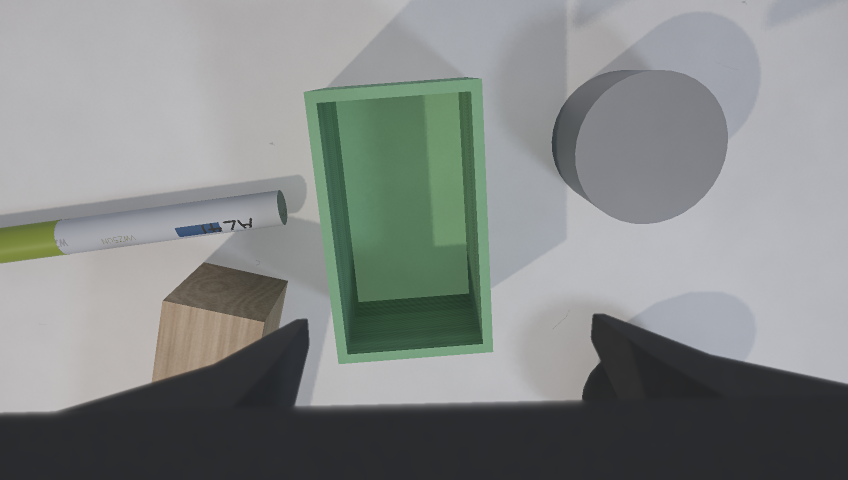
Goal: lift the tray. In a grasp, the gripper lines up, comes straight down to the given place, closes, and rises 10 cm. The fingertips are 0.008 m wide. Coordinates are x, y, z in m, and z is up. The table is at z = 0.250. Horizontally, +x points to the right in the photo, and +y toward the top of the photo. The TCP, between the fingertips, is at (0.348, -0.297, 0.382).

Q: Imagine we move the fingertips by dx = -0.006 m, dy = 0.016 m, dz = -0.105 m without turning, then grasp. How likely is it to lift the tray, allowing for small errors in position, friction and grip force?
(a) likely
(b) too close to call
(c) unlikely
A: b

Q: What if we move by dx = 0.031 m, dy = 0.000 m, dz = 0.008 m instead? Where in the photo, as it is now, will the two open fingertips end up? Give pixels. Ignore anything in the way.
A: (434, 344) and (729, 338)

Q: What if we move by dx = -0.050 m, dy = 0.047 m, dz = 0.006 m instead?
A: (54, 143) and (388, 139)

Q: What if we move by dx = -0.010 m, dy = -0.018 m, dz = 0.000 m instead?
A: (274, 395) and (547, 390)

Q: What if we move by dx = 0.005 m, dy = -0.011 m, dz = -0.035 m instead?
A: (345, 314) and (569, 310)
